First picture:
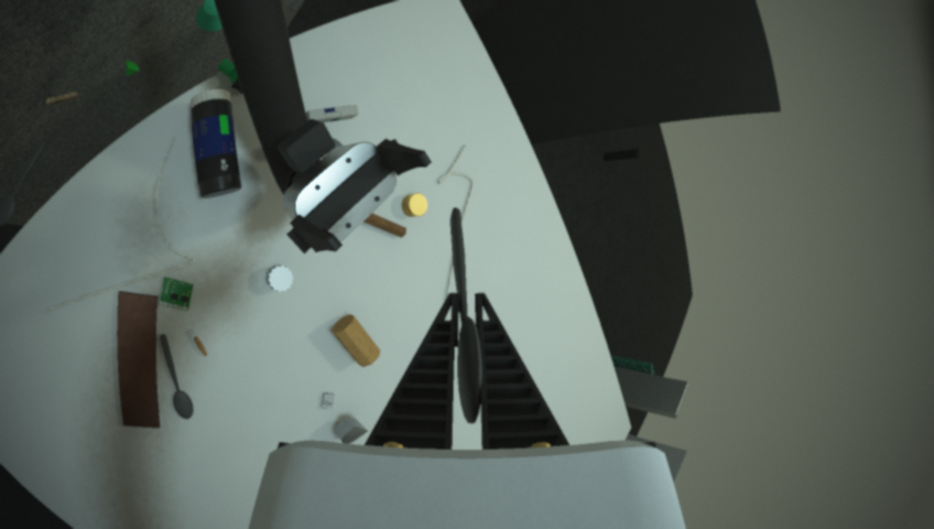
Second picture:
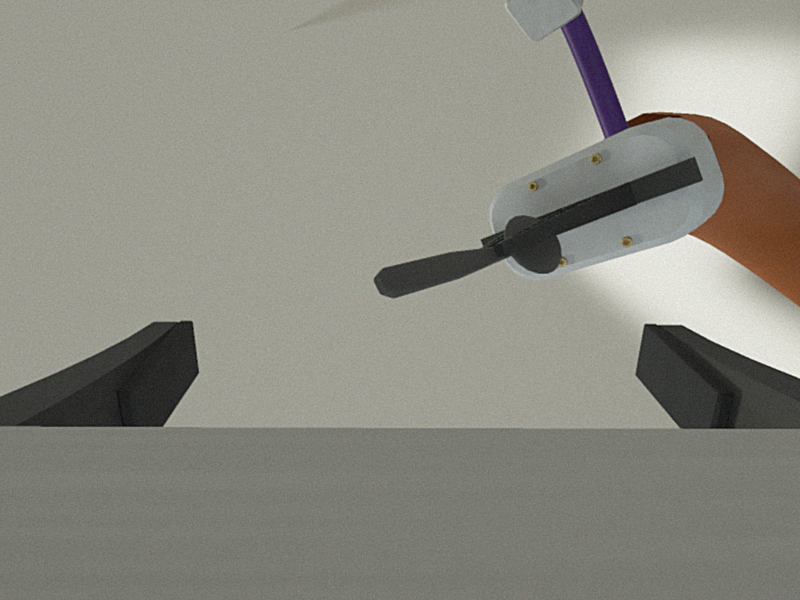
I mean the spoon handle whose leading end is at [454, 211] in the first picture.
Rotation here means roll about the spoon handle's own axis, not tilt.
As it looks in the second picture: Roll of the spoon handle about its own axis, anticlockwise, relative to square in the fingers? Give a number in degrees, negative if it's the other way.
12
